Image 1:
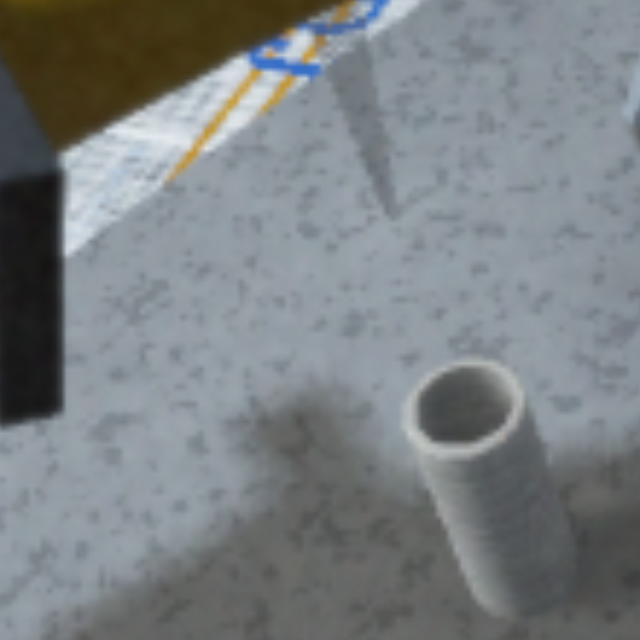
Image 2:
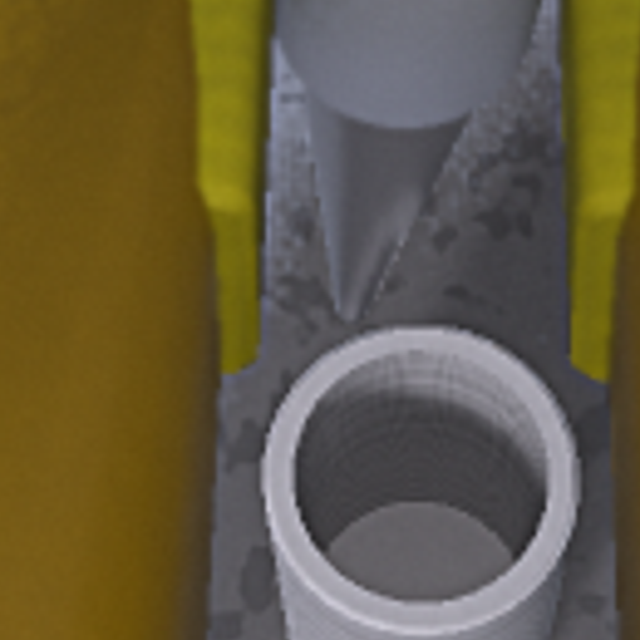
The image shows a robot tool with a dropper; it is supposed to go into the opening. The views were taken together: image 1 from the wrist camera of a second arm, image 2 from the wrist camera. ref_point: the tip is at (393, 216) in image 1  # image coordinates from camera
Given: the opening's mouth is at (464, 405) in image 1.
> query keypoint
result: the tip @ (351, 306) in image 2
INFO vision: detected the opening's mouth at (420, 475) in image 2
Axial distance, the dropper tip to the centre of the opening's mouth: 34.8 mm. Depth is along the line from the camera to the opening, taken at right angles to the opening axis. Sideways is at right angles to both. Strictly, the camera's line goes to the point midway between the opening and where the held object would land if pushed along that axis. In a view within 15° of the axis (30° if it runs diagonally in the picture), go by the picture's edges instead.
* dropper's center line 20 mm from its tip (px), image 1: (359, 104)
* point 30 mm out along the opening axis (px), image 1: (413, 257)
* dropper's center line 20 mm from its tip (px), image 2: (373, 176)
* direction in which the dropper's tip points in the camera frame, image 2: [0.01, 0.38, 0.93]
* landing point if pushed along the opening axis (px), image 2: (361, 473)
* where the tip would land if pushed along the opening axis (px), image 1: (453, 391)
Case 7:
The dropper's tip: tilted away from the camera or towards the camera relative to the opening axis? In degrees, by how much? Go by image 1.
3° away
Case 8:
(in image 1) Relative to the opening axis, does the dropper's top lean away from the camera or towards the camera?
towards
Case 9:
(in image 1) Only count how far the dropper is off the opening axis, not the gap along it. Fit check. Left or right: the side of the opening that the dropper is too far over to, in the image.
Left
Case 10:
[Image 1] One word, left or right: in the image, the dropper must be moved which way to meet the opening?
right
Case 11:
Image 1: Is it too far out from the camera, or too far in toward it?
Too far out from the camera, 3.3 mm.
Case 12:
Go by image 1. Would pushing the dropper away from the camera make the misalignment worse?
Yes
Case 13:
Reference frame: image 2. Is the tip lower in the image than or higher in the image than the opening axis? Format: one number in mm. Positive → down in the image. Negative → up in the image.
-0.2
